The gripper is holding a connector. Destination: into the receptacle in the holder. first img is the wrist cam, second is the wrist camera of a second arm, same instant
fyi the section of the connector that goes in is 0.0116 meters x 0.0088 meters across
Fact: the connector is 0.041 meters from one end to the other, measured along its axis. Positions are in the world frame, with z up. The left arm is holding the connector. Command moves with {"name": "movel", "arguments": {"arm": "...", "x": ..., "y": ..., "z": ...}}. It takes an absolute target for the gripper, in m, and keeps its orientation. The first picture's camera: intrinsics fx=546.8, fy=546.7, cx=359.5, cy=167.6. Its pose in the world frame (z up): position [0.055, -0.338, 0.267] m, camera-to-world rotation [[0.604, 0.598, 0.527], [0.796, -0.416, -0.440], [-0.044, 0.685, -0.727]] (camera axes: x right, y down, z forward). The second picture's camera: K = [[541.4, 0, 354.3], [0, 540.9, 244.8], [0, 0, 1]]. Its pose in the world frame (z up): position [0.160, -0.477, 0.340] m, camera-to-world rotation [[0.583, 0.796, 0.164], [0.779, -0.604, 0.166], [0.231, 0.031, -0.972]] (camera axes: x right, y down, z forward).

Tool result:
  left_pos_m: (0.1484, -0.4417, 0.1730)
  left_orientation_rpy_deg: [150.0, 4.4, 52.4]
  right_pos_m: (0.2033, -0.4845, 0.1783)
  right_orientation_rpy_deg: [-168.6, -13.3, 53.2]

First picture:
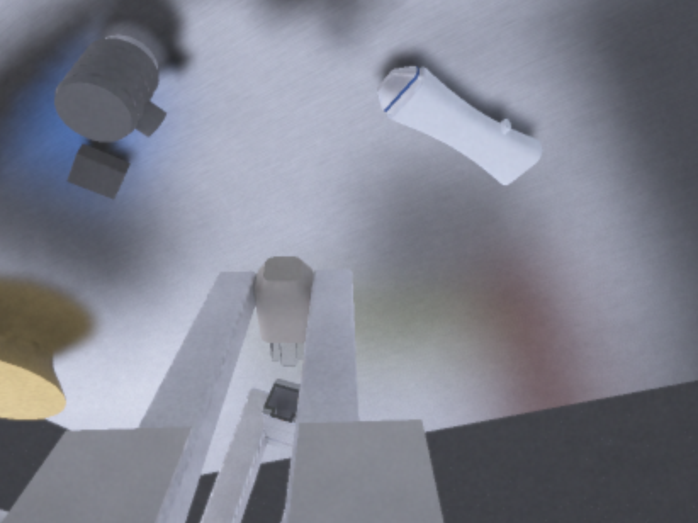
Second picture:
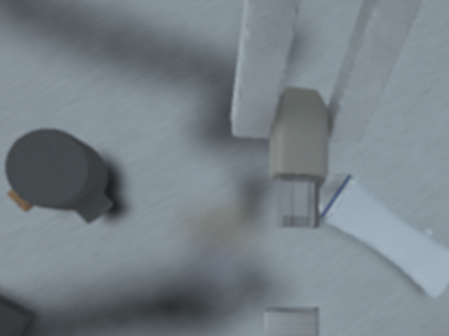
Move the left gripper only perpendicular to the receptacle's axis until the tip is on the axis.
{"name": "movel", "arguments": {"arm": "left", "x": 0.1470, "y": -0.4429, "z": 0.1772}}

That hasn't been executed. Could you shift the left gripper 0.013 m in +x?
{"name": "movel", "arguments": {"arm": "left", "x": 0.1614, "y": -0.4417, "z": 0.1730}}
